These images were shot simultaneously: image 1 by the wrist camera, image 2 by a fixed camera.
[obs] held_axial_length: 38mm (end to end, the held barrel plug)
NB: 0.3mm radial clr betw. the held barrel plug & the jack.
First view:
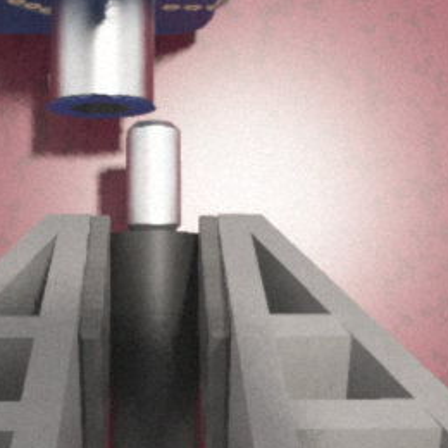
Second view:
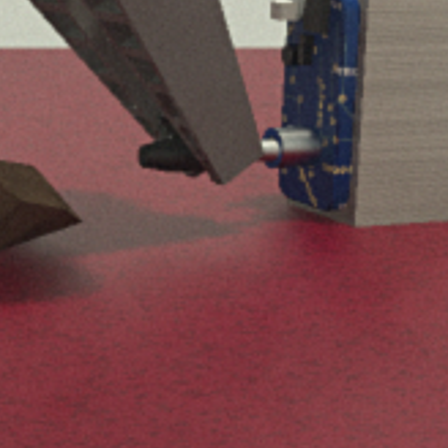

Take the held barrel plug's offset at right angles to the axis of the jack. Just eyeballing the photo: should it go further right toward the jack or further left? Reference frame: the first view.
It should go further left.
